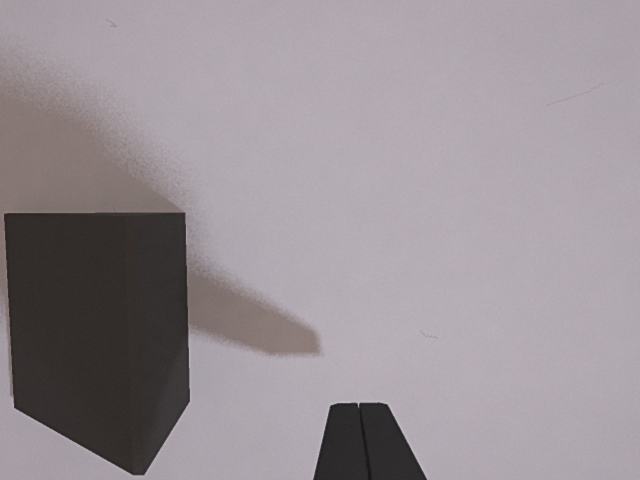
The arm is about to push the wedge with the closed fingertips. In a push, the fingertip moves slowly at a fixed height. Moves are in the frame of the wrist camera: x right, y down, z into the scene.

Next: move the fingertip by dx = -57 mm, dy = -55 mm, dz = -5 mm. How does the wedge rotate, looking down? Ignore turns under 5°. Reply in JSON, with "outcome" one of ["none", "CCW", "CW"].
{"outcome": "CCW"}

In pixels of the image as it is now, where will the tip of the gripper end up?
(80, 152)

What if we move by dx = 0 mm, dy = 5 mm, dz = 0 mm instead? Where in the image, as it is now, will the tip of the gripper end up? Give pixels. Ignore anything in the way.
(358, 435)

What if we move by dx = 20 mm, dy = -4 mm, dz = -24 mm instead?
(490, 437)
